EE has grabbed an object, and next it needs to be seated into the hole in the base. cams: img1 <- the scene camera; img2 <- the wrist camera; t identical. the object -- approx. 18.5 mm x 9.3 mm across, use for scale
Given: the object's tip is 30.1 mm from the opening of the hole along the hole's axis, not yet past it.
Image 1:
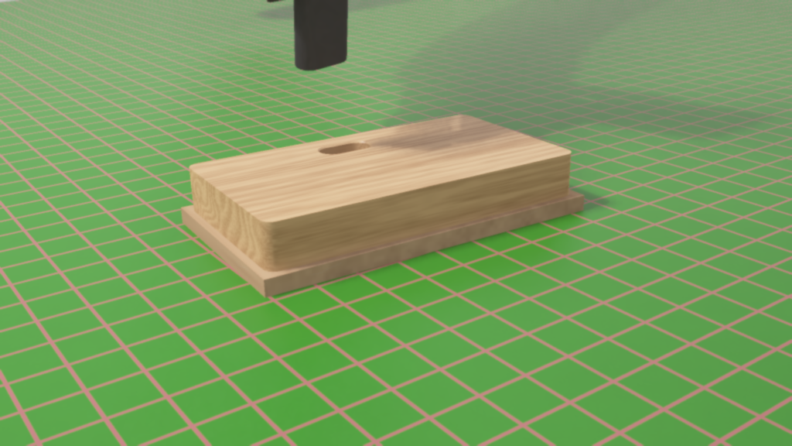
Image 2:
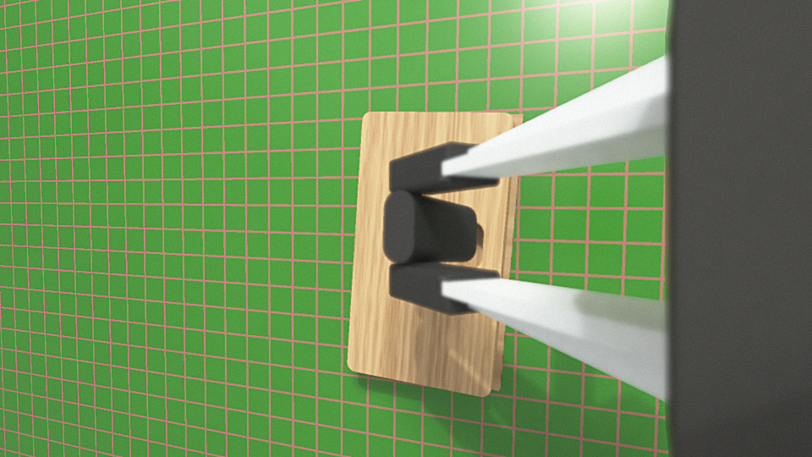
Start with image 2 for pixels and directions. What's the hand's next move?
Tilt the object's back end 15° right and 6° toward the bottom of the picture, pivoting on its tip. Roll it 5° clockwise, as seen from its back end. Shift the object 0.002 m left and 0.006 m toward the bottom of the picture. Then slide it straight in.

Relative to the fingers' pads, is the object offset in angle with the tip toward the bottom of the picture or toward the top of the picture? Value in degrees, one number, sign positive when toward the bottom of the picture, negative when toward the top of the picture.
3
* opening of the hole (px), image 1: (345, 147)
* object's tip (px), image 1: (321, 61)
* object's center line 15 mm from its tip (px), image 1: (321, 18)
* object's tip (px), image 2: (463, 233)
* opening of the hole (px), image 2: (470, 245)
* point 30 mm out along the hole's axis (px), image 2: (456, 252)
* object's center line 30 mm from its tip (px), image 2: (417, 228)
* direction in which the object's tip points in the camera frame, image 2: [0.53, 0.06, 0.85]
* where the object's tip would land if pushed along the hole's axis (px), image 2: (476, 229)
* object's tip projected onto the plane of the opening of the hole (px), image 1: (325, 149)
